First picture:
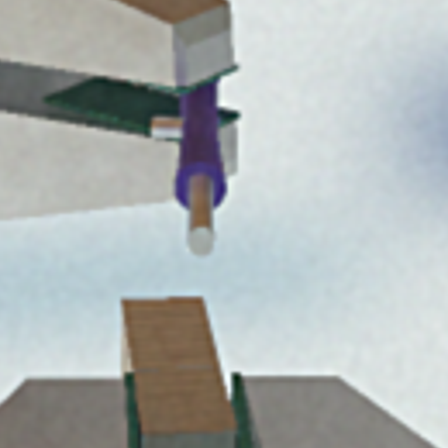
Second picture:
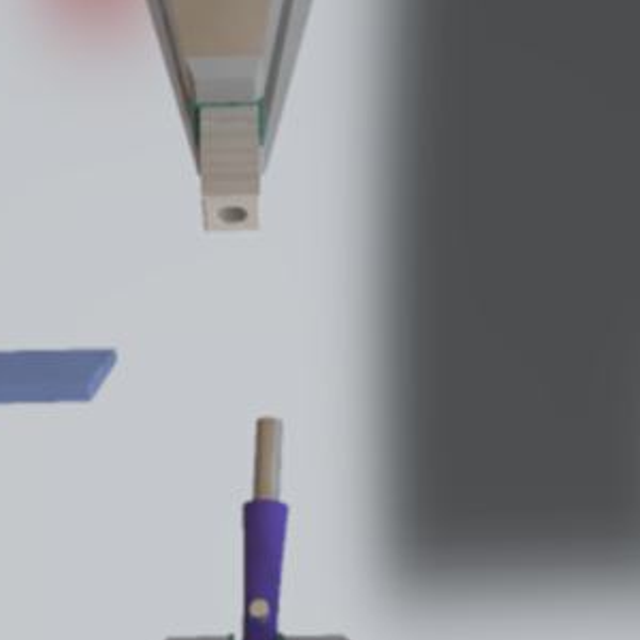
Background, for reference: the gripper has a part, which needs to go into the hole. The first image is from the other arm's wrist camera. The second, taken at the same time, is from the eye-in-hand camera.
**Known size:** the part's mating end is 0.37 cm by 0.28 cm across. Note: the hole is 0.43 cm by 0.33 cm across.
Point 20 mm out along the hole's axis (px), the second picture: [234, 333]
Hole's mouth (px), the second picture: [232, 215]
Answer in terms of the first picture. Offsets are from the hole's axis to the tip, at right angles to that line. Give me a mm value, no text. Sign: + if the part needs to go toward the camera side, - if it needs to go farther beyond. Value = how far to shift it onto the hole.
6
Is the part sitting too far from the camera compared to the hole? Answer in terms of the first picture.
Yes
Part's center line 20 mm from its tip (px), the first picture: [200, 159]
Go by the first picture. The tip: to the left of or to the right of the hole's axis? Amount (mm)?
Right, 6 mm
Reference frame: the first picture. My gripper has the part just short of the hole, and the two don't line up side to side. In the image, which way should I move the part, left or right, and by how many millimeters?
Left, 6 mm
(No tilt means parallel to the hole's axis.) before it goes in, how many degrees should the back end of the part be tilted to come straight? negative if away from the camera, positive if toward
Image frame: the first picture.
-3°
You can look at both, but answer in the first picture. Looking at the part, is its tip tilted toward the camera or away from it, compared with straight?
away
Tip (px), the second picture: [269, 421]
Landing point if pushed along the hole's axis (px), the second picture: [263, 246]
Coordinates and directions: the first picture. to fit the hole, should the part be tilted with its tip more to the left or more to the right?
right
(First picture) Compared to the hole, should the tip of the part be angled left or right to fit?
Right.
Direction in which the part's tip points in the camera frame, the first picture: [0.01, 0.51, -0.86]
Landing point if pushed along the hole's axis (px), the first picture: [237, 376]
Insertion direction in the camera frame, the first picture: [0.12, 0.44, -0.89]
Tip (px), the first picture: [201, 242]
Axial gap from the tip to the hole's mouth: 30 mm
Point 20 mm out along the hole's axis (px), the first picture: [142, 244]
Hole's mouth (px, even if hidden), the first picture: [160, 337]
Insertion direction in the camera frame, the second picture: [-0.03, -0.92, 0.38]
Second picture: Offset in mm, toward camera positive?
-7 mm
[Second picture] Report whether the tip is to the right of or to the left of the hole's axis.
Right
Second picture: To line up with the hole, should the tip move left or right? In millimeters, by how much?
Left, 4 mm
